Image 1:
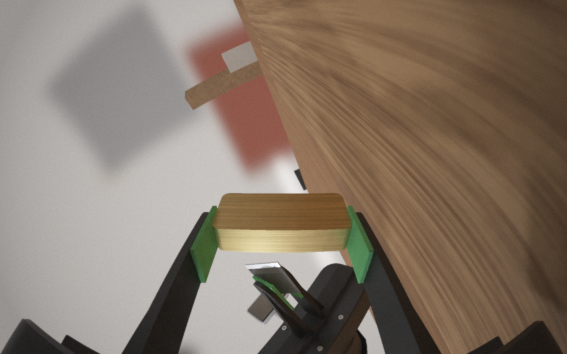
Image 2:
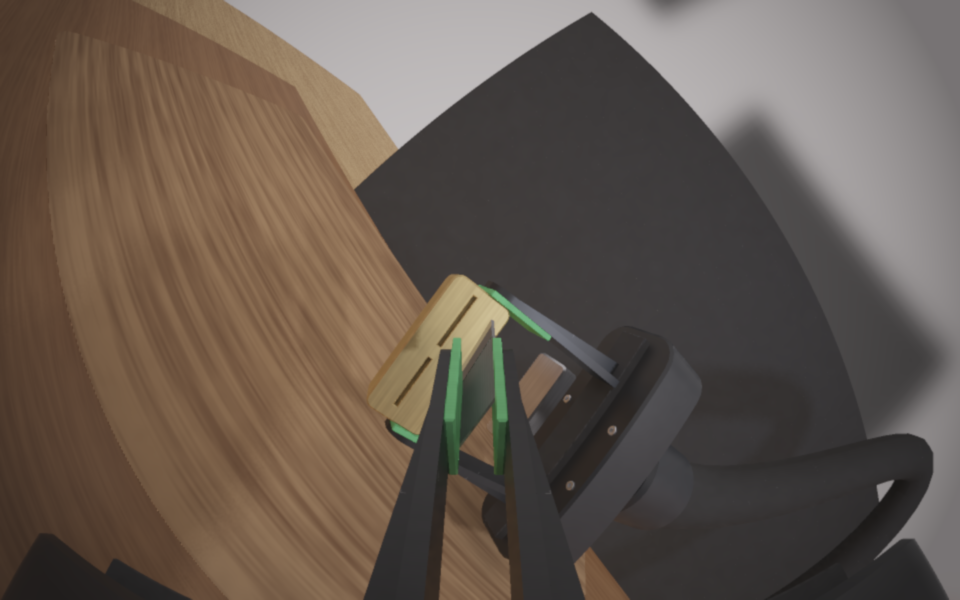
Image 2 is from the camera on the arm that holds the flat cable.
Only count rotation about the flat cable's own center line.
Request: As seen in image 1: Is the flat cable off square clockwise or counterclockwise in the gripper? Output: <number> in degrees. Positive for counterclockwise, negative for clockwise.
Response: 28
